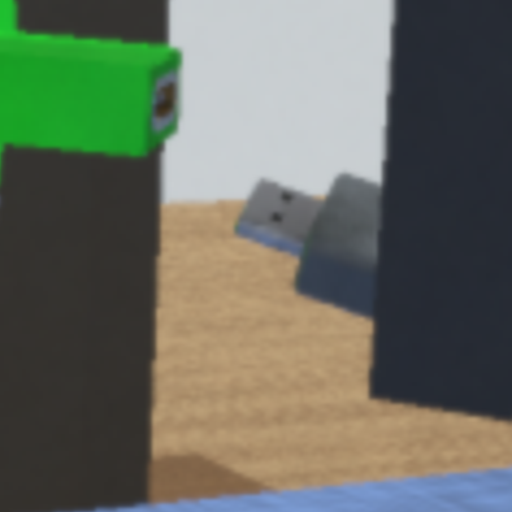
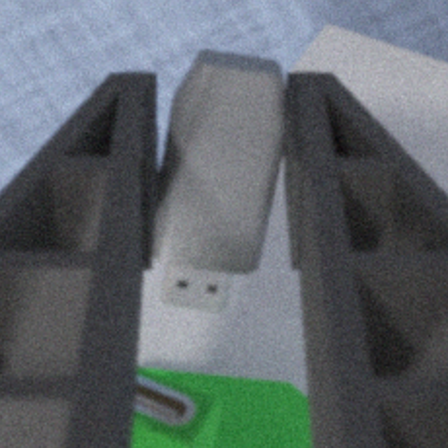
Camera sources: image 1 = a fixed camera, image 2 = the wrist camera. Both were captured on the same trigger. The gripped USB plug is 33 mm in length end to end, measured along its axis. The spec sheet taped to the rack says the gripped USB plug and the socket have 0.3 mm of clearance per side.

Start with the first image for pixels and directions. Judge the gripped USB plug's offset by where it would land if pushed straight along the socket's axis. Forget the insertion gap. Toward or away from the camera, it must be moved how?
Toward the camera

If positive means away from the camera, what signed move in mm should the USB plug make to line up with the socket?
-1 mm

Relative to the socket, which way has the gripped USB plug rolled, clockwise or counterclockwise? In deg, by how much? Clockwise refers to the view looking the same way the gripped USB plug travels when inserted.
25° counterclockwise

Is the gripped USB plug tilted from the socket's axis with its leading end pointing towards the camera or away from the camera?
Towards

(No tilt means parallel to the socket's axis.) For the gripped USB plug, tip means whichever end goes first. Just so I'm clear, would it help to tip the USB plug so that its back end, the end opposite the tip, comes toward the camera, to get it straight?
Yes
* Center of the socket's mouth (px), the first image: x=164, y=101
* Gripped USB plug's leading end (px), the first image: x=246, y=205
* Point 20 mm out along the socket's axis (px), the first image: x=372, y=120
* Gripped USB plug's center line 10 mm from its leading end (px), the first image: x=345, y=241
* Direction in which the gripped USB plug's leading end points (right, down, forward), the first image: [-0.94, -0.34, -0.04]
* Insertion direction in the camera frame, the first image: [-0.99, -0.10, 0.05]
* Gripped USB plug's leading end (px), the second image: x=192, y=304
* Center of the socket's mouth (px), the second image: x=153, y=399
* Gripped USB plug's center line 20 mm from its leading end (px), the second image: x=221, y=159
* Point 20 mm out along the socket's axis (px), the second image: x=164, y=280
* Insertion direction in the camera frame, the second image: [-0.08, 0.79, 0.60]
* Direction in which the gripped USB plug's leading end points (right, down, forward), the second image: [-0.17, 0.91, 0.39]
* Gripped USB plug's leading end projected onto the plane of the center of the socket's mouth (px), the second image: x=187, y=351
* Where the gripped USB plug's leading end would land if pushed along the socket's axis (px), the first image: x=160, y=197

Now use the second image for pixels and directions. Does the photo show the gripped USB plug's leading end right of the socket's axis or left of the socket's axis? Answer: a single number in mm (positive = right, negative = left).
4
